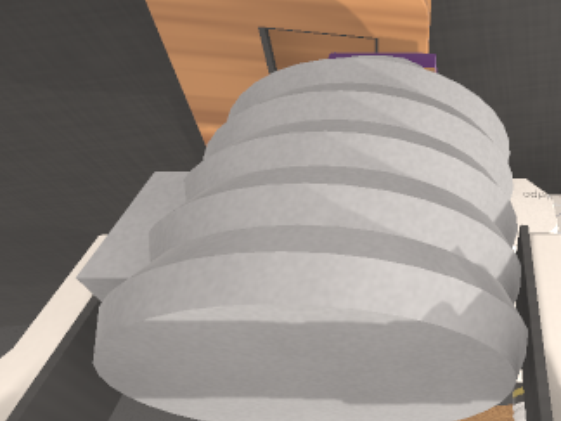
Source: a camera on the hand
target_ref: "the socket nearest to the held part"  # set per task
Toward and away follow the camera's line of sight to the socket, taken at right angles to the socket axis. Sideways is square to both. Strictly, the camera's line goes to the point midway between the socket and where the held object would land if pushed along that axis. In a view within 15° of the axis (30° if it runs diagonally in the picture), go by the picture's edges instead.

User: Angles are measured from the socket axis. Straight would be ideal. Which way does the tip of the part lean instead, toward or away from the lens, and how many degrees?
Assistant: Away from the lens, 2.2°

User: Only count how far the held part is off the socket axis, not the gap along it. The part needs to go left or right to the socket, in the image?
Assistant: Left

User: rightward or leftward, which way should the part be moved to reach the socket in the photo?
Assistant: leftward

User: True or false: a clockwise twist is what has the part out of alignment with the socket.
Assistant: False

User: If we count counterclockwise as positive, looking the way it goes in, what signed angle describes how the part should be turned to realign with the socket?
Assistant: -6.2°

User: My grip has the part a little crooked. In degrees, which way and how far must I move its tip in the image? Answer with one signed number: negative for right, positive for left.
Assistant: 1.8°
